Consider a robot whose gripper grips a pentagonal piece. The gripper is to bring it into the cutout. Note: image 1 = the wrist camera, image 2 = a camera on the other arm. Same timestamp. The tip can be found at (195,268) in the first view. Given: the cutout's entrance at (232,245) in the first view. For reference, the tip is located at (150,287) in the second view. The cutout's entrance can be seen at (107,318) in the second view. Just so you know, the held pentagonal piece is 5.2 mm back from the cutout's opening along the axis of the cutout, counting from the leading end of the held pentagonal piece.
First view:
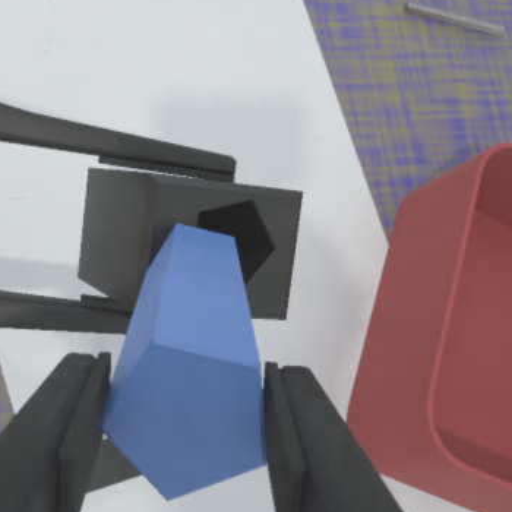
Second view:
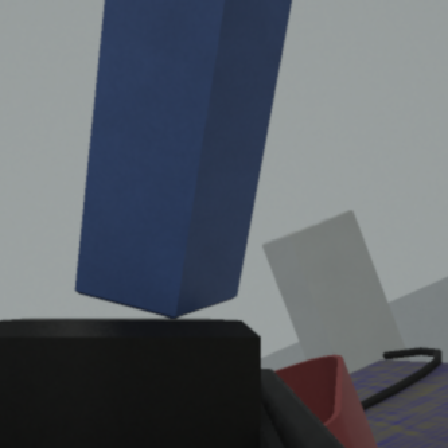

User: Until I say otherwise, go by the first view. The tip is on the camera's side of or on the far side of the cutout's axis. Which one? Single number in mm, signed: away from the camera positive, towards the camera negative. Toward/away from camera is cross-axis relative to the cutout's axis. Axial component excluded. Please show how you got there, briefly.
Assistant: The first view: tip at (195,268), cutout at (232,245)
The second view: tip at (150,287), cutout at (107,318)
Let g be the gap along the axis, d the offset away from the first view's camera, and s the offset downward in the first view
s ≈ 9.5 mm
In the first view it looks -8.6 mm out along the axis: 0.42 g + 0.91 d - 0.04 s = -8.6
In the second view it looks 5.1 mm out along the axis: 1.0 g + 0.01 d = 5.1
Solving: g = 5.2 mm, d = -11.4 mm
So: -11.4
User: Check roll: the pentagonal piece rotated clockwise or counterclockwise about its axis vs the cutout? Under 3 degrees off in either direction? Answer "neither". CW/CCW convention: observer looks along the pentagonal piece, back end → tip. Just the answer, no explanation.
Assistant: Clockwise
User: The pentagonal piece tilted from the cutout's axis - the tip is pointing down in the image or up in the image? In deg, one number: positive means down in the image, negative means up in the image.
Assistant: -10
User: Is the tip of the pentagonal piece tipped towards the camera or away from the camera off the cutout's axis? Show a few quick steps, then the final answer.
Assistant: Tip at (195,268)
50 mm back along its center line: (193,312)
If it were straight, that would be at (273,296)
The difference has a component of 64.7 px towards the camera
At about 3.88 px/mm, that's 64.7 / 3.88 = 16.7 mm
Its back end leans asin(16.7 / 50) = 20° that way, so its tip points away from the camera
So: Away
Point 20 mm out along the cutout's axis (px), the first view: (261,253)
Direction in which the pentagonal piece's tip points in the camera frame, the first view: [0.01, -0.24, 0.97]
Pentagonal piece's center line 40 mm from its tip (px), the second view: (187,30)
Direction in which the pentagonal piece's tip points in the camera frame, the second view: [-0.12, 0.92, 0.36]
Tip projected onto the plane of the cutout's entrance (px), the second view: (150,319)
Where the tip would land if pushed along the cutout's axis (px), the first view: (189,265)
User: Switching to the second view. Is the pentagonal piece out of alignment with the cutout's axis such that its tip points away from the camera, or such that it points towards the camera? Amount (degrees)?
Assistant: Away, 21 degrees
